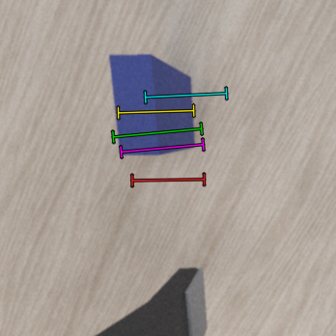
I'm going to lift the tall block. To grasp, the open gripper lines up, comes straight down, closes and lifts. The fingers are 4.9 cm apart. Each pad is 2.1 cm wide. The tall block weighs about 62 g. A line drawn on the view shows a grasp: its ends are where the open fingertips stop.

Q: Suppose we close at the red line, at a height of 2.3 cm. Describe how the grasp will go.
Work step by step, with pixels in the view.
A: Open fingertips: (132, 180) and (204, 179)
Way in: clear.
Between the pads: nothing. They close 1.0 cm to the side of it.
Answer: The fingers miss it, and close on air.
